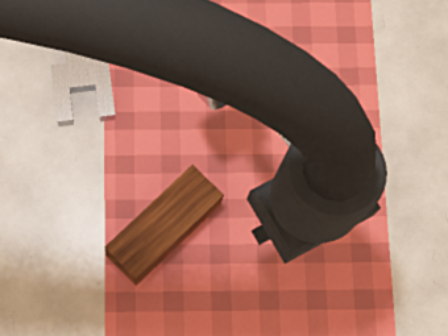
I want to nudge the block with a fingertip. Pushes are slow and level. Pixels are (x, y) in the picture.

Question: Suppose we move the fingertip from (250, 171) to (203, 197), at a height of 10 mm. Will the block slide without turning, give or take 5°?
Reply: Yes.
